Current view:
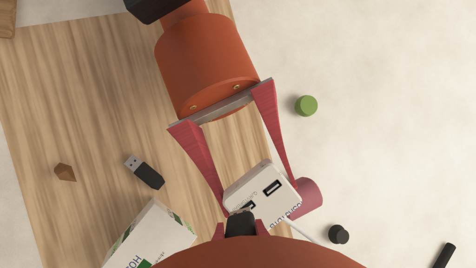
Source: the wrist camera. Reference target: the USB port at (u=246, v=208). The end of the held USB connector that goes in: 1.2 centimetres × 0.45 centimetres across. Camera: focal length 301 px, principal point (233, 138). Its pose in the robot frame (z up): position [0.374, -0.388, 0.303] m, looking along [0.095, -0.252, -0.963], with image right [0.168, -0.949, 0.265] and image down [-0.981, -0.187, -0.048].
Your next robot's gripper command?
Twist the held USB connector 22° counterclockwise, as seen from its tail end. Shift the held USB connector 4 mm right and 8 mm away from the camera. Then guide it straight in.
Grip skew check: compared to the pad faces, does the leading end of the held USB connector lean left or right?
right
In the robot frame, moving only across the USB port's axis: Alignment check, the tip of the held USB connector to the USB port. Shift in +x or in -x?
-x
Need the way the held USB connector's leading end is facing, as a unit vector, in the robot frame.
[0.17, -0.27, -0.95]
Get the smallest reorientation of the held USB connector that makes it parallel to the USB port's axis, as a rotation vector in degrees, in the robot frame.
[2, 0, 1]
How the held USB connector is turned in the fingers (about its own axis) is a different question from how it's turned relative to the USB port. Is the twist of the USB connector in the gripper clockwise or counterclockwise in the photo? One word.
counterclockwise
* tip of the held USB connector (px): (240, 212)
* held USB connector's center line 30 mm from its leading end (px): (240, 233)
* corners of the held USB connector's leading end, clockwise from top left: (229, 212), (250, 206), (252, 213), (231, 219)
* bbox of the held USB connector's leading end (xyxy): [229, 206, 252, 219]
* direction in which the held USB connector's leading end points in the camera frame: [0.03, -0.07, 1.00]
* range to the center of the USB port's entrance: 20.6 cm
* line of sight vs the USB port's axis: 18°
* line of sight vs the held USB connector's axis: 18°
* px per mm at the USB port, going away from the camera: 1.5
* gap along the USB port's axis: 30 mm
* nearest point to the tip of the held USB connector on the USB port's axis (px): (248, 225)
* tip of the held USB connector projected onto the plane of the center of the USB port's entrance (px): (239, 198)
